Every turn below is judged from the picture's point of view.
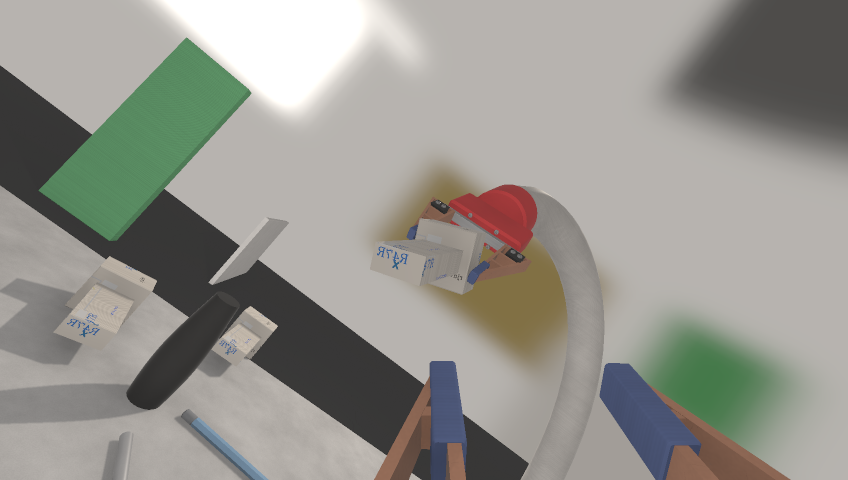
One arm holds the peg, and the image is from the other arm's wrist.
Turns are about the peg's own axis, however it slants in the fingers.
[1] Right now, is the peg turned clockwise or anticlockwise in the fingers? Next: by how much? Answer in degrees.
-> 19 deg anticlockwise
